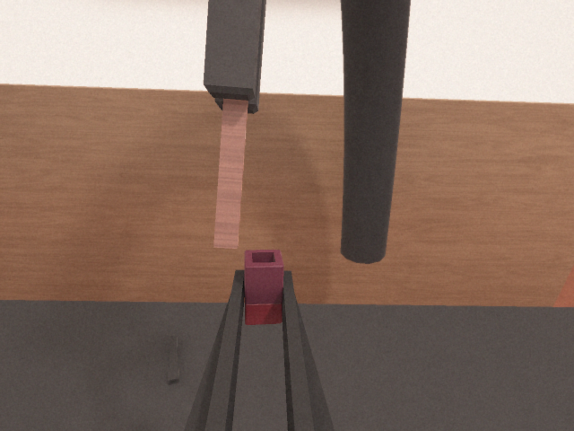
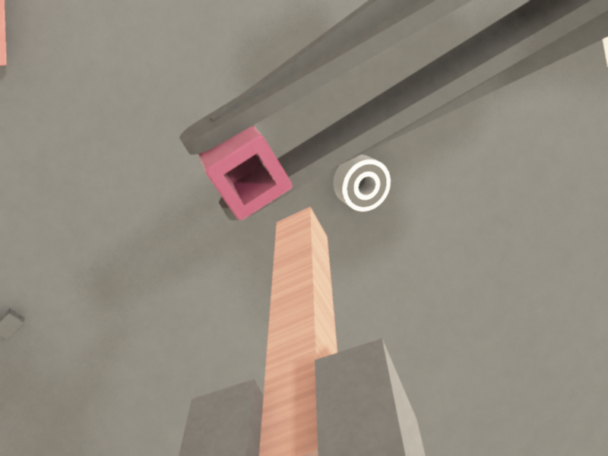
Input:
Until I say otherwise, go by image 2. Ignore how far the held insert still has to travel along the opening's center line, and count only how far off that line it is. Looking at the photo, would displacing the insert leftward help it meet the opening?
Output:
Yes

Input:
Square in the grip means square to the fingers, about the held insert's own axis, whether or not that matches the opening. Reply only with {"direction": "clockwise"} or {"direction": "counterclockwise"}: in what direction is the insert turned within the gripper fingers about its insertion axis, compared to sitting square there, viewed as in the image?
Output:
{"direction": "counterclockwise"}

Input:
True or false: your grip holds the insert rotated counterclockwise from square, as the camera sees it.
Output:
True

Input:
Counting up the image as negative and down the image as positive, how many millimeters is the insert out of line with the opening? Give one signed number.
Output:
+10 mm

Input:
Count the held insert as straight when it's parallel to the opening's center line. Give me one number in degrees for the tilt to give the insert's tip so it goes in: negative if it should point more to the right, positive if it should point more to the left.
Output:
+16°

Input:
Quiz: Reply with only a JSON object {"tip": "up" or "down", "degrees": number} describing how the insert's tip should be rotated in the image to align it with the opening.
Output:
{"tip": "down", "degrees": 4}

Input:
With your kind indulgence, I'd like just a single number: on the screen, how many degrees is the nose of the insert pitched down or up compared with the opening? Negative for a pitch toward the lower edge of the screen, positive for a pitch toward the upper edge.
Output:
+4°

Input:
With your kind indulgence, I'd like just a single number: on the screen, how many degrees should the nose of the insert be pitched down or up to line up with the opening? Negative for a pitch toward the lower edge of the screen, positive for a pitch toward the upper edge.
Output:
-4°
